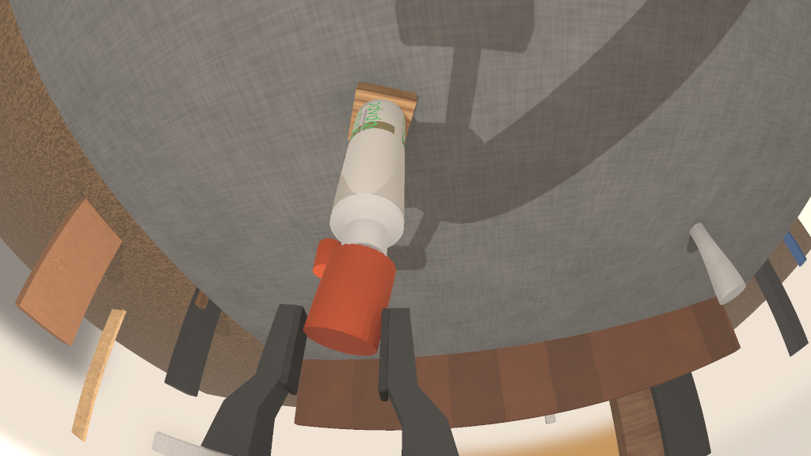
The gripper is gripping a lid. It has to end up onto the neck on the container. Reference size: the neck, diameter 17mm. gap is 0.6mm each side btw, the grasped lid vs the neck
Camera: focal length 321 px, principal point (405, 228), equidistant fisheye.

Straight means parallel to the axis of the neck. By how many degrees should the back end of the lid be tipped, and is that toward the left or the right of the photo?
10°, toward the right.
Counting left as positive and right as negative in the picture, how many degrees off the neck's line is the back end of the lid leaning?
10°
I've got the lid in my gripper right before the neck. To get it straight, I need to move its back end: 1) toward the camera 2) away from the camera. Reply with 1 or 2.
1
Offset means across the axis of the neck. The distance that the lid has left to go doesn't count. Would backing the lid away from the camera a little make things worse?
No
